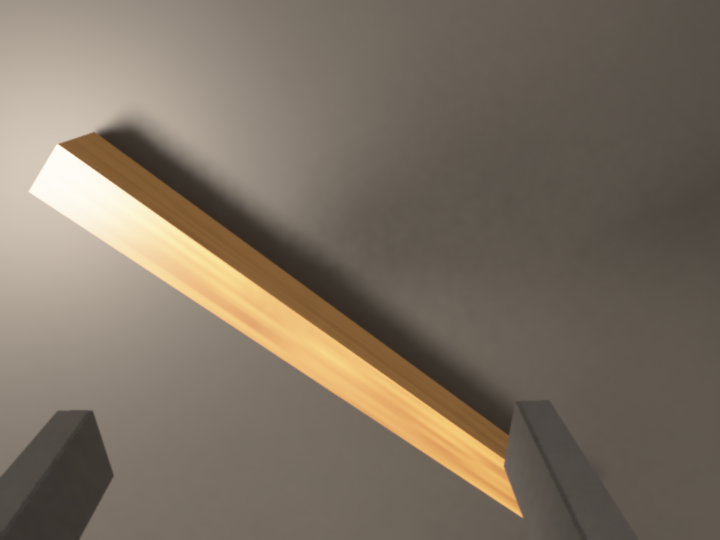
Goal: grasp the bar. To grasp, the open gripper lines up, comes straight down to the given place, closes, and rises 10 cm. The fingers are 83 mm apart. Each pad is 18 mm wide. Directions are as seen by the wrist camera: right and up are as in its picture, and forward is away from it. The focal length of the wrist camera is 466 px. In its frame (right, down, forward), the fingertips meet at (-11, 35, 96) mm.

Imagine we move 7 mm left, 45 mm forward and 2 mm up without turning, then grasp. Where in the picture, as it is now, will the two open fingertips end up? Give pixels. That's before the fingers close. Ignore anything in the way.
(163, 380) and (438, 374)

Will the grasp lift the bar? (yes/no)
no

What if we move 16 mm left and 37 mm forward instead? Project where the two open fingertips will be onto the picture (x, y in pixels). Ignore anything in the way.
(120, 394) and (412, 388)

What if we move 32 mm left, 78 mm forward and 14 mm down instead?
(133, 403) and (357, 399)
